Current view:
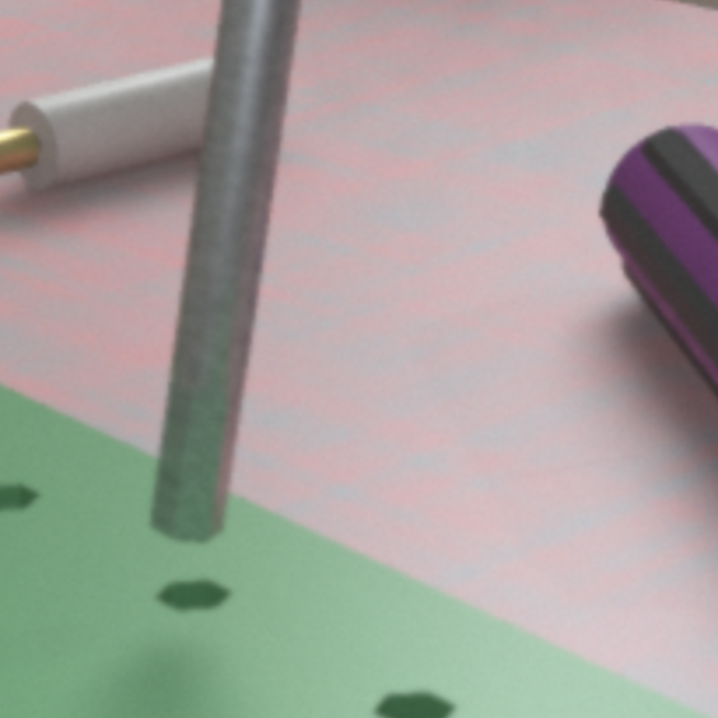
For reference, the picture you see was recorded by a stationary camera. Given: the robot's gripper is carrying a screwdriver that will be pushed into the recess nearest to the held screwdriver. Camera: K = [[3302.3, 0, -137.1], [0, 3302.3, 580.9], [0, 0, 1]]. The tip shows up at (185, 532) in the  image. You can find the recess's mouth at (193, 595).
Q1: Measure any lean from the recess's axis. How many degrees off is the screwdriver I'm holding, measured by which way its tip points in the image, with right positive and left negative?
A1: -9°
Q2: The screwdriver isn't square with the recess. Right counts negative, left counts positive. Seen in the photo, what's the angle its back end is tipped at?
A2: -9°
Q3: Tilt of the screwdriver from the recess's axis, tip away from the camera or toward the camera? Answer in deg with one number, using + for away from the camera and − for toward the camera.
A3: -6
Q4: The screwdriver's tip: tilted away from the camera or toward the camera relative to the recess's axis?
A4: Toward
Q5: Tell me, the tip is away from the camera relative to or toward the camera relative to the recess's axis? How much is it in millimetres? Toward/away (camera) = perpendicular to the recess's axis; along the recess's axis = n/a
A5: Toward, 1.6 mm
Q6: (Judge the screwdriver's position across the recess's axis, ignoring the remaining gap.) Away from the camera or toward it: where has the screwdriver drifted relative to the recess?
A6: Toward it
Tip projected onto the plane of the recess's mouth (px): (187, 605)
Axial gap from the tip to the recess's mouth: 5.2 mm
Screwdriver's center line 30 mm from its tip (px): (251, 69)
